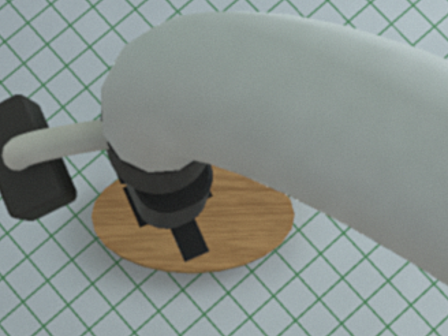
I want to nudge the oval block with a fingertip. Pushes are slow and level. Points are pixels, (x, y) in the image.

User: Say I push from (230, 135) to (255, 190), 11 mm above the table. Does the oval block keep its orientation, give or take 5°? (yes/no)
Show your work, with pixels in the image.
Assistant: In the image, it goes mostly down.
The center of mass is at (192, 217).
The push's line passes right of the center of mass.
Pushing down, right of the center of mass, turns it clockwise.
Answer: no
